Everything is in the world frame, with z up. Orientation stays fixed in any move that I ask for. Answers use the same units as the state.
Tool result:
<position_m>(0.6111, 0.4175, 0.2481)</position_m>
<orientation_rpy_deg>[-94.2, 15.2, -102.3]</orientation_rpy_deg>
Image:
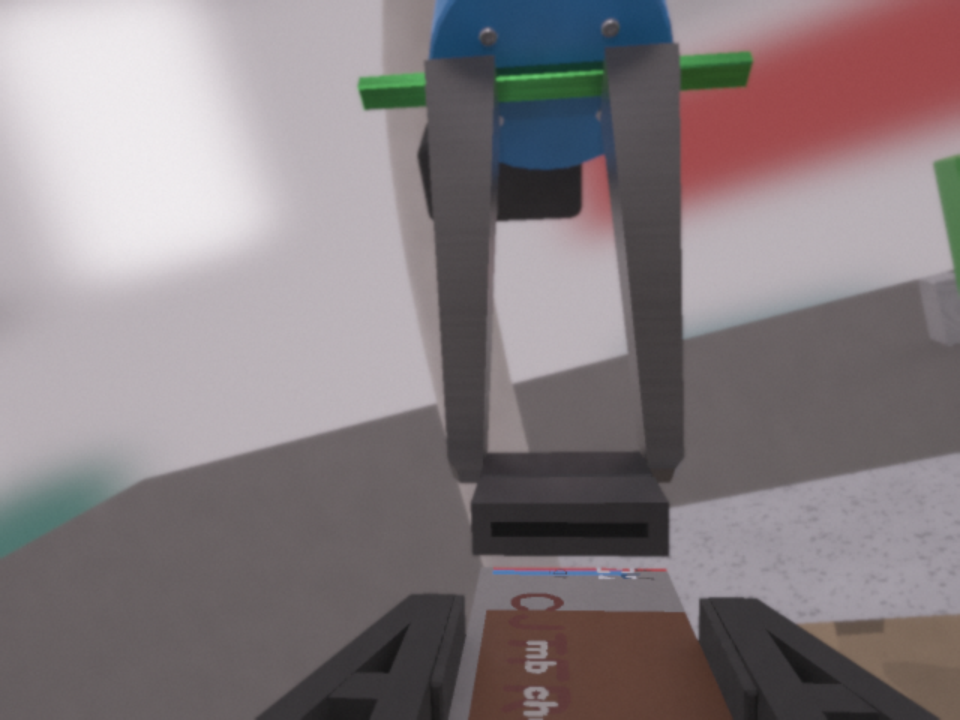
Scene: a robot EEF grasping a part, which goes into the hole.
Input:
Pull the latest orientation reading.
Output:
[-94.2, 15.2, -102.3]
